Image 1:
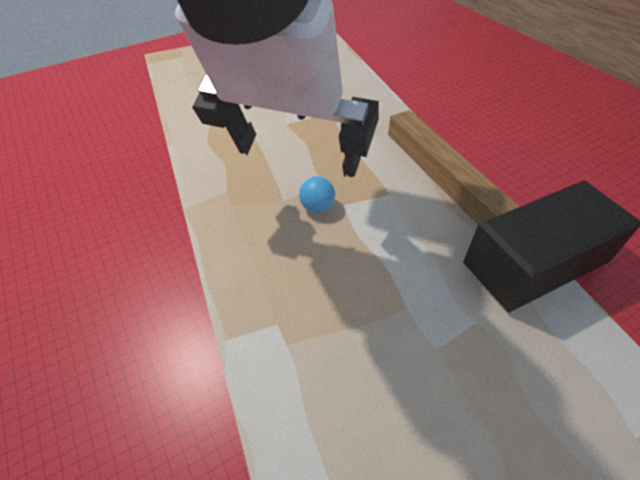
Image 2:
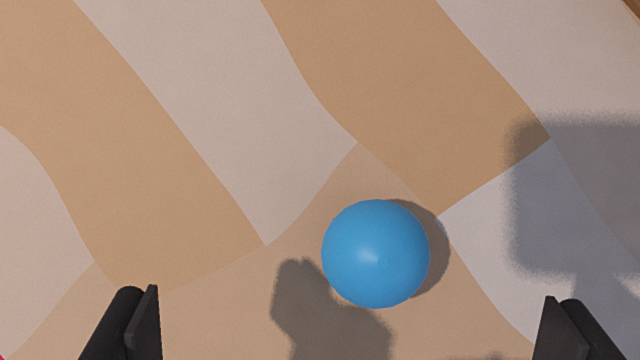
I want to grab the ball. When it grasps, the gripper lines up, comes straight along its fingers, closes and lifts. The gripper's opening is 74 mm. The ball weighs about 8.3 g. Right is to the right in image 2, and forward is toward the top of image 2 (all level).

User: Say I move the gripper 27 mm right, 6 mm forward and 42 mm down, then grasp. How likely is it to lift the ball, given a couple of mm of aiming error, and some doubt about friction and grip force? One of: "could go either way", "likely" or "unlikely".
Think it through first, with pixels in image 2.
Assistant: Open fingertips: [300, 257] and [570, 265]
Their height above the table: 17 mm
Way in: clear.
The fingers overlap it by 13 mm from their tips.
Width at the pads: 29 mm
Once gripped, the pads press on it about 10° from head-on.
Weight: about 8.3 g
Center of mass: [375, 253]
The pads can hold that.
Answer: likely

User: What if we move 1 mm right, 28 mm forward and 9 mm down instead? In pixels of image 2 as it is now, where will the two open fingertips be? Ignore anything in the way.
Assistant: [175, 183] and [525, 194]

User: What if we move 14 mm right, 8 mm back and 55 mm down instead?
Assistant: [257, 299] and [506, 306]
